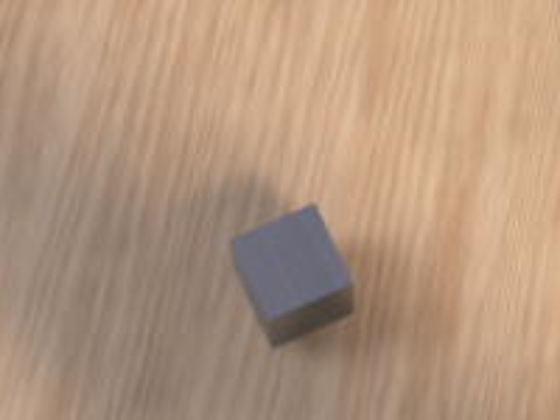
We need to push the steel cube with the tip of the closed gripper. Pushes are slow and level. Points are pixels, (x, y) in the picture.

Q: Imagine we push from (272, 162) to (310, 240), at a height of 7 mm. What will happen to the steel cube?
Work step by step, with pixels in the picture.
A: In the picture, it goes mostly down.
The center of mass is at (292, 277). Projected to the push's height, it's at (293, 283).
The push's line passes right of the center of mass.
Pushing down, right of the center of mass, turns it clockwise.
Answer: It slides, and turns clockwise by about 30° (seen from above).
